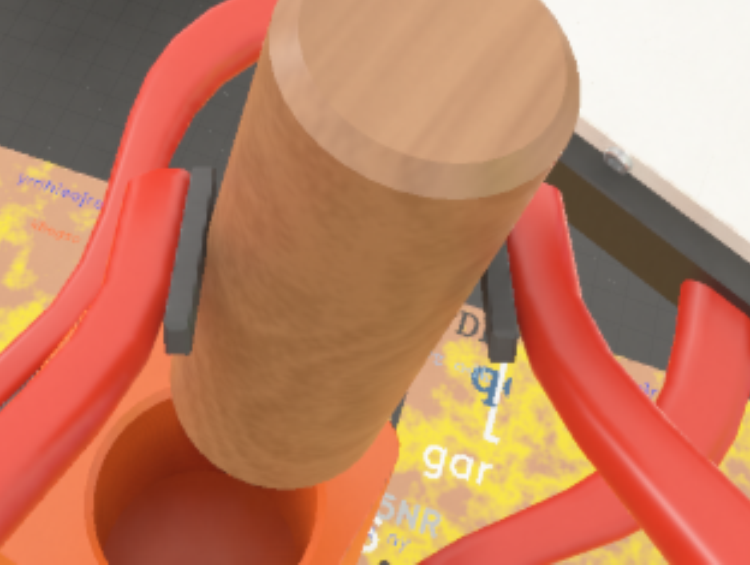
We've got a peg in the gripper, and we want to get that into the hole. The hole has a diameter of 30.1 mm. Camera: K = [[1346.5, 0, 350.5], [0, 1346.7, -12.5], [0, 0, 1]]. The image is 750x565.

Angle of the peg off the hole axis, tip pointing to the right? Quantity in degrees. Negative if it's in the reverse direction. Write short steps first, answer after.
Tip at [278, 383]
50 mm back along its center line: [375, 170]
If it were straight, that would be at [316, 166]
The difference has a component of 59.4 px to the right
At about 10.78 px/mm, that's 59.4 / 10.78 = 5.5 mm
Its rear end leans asin(5.5 / 50) = 6° that way, so its tip points to the left
Final answer: -6

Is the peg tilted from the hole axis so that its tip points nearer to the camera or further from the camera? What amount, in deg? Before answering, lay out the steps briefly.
Tip at [278, 383]
50 mm back along its center line: [375, 170]
If it were straight, that would be at [316, 166]
The difference has a component of 5.7 px further from the camera
At about 9.25 px/mm, that's 5.7 / 9.25 = 0.6 mm
Its rear end leans asin(0.6 / 50) = 1° that way, so its tip points nearer to the camera
Final answer: 1° nearer

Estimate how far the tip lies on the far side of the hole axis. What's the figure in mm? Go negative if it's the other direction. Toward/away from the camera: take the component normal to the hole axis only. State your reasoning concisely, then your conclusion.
Tip at [278, 383], hole at [206, 495]
Gap along the axis ≈ 27.6 mm
Pushed straight in, it lands at [263, 463]
Its miss has a component of 38.8 px further from the camera
Scale that way ≈ 7.45 px/mm
Offset = 38.8 / 7.45 = 5.2 mm
Final answer: 5.2

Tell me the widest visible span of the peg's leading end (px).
188

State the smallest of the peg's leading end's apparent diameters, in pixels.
176

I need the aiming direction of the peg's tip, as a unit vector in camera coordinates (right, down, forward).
[-0.22, 0.62, 0.76]
